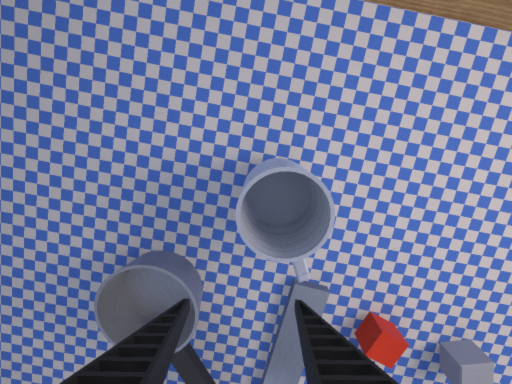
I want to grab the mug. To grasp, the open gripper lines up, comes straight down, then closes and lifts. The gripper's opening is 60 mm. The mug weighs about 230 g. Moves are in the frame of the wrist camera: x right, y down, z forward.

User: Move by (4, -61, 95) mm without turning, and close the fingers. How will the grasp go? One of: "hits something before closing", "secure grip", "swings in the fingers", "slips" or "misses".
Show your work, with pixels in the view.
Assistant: Open fingertips: (219, 195) and (283, 195)
Their height above the table: 56 mm
Way in: clear.
The fingers overlap it by 37 mm from their tips.
Width at the pads: 6 mm
Once gripped, the pads press on it about 5° from head-on.
Weight: about 230 g
Center of mass: (281, 206), 41 mm horizontally from the middle of where it's gripped
The pads can hold that.
Answer: secure grip
